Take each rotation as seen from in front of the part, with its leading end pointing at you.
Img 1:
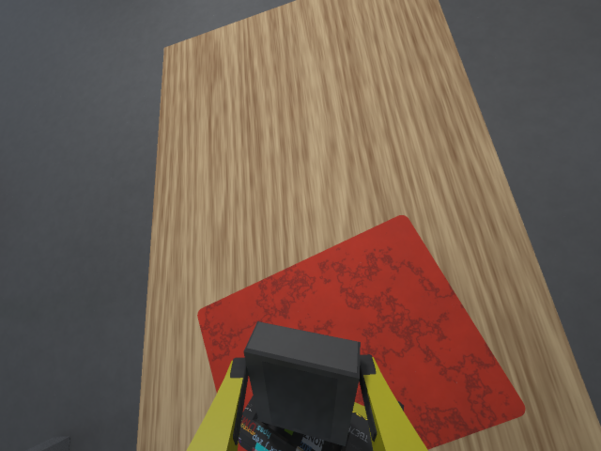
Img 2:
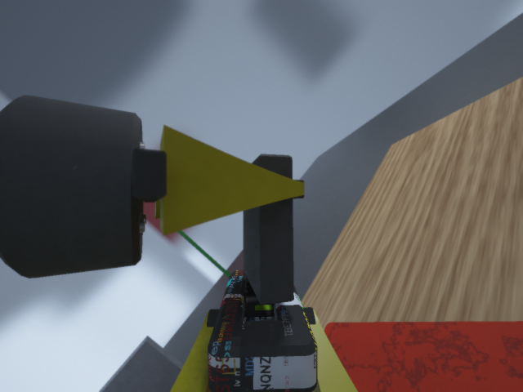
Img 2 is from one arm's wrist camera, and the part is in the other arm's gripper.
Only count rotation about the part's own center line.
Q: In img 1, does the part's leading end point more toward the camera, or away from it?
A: Away
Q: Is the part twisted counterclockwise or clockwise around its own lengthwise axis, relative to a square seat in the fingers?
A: Counterclockwise
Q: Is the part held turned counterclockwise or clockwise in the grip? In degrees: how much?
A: Counterclockwise, 14.6°
